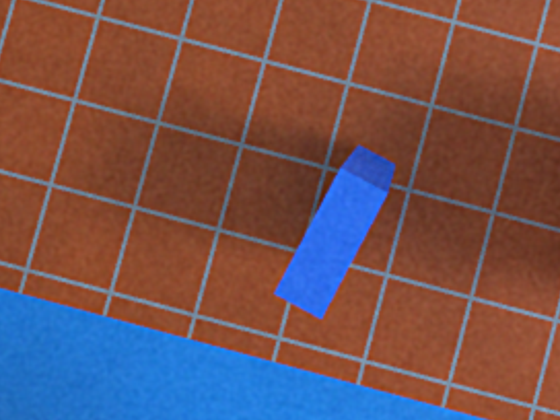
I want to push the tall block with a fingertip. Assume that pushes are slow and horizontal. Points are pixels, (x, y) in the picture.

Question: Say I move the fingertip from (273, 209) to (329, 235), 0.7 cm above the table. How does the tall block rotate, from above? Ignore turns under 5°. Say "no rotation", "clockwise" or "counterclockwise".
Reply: counterclockwise
